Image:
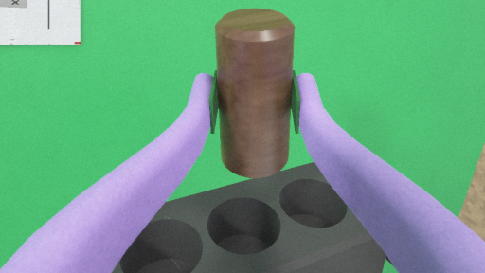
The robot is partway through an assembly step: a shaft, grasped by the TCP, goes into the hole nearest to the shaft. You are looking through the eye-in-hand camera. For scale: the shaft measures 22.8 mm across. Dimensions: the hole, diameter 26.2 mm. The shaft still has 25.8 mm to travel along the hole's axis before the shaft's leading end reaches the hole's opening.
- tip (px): [254, 158]
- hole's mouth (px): [244, 223]
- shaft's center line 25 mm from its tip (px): [254, 95]
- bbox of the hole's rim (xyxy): [207, 197, 280, 254]
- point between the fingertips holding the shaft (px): [254, 85]
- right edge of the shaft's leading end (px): [282, 158]
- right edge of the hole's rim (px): [280, 225]
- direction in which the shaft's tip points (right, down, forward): [0.00, 0.91, 0.42]
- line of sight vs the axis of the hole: 45.5 degrees
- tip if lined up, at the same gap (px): [247, 162]
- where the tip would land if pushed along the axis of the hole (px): [251, 218]
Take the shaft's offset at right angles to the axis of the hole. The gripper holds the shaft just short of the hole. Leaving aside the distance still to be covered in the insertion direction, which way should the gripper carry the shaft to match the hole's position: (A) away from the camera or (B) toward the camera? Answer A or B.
B
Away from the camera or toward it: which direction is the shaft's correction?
Toward the camera.
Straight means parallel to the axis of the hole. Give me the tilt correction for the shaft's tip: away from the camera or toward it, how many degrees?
Toward the camera, 4.8°
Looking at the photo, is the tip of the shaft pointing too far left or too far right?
It's pointing too far right.
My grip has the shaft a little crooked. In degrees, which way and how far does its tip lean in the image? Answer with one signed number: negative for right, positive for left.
-2.9°
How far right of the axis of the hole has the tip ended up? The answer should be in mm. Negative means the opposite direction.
+2
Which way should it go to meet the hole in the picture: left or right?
Left
